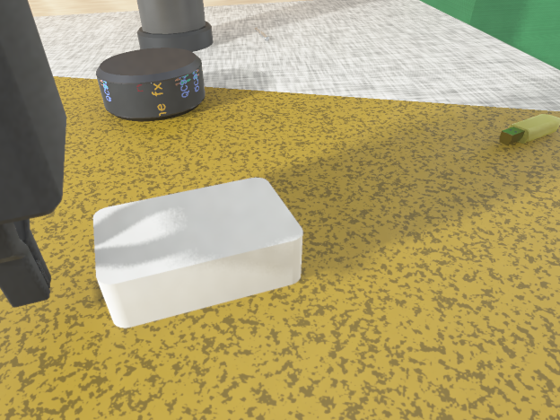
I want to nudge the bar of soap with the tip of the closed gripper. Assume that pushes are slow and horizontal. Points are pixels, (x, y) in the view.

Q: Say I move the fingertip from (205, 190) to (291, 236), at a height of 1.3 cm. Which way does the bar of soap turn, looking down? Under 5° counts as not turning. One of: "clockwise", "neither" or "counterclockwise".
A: clockwise
